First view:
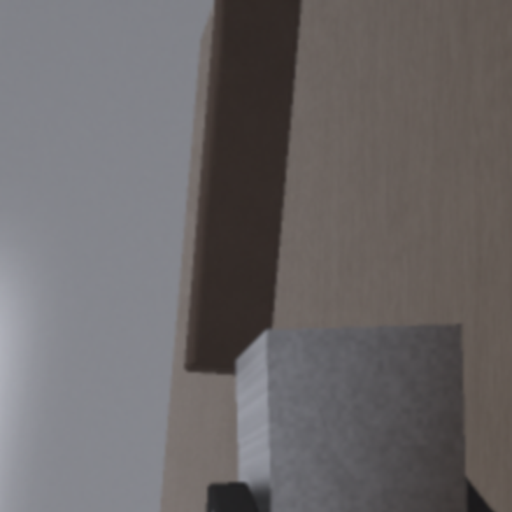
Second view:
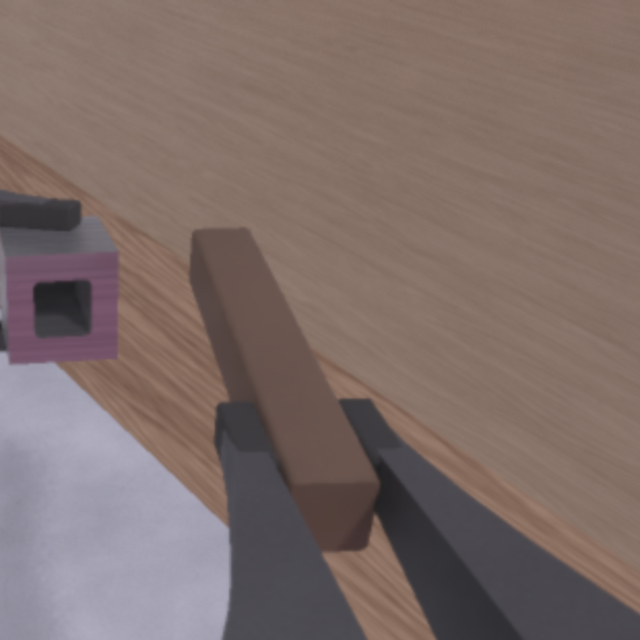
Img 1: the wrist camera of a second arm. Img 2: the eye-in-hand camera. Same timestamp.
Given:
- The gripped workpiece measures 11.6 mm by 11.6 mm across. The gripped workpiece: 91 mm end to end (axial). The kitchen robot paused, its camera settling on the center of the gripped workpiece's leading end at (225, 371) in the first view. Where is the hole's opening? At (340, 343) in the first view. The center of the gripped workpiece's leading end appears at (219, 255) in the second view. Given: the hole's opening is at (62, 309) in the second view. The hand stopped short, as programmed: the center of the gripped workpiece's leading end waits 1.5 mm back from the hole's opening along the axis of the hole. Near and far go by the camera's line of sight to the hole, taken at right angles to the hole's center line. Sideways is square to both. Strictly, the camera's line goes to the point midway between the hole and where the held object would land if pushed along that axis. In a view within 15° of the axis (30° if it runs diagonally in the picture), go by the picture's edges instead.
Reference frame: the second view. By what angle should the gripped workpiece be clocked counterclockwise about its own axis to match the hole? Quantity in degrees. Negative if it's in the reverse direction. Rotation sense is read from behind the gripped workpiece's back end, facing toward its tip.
0

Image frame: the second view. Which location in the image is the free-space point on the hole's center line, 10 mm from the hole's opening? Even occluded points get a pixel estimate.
(68, 325)

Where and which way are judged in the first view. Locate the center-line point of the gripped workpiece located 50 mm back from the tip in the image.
(254, 33)

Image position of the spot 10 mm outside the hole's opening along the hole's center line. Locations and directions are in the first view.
(337, 264)

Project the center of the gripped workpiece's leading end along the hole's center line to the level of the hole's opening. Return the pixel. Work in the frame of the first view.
(225, 381)

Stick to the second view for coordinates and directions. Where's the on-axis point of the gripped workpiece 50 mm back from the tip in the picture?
(267, 371)

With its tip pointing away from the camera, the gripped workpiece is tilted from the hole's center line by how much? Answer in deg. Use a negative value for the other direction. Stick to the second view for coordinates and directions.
-3

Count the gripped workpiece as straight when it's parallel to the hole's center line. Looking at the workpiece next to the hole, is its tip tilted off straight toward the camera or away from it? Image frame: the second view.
Its tip is tilted off toward the camera.

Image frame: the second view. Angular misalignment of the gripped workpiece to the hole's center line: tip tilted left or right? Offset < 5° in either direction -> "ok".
right

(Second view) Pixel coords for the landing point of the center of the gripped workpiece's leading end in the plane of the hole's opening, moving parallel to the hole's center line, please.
(217, 253)

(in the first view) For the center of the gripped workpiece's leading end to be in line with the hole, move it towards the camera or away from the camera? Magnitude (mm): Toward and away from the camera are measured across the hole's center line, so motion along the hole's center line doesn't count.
towards, 29 mm

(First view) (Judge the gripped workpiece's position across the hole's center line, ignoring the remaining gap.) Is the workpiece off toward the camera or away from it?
away

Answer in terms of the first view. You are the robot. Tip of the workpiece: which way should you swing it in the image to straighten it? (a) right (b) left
a

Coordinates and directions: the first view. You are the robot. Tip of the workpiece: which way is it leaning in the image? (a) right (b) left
b
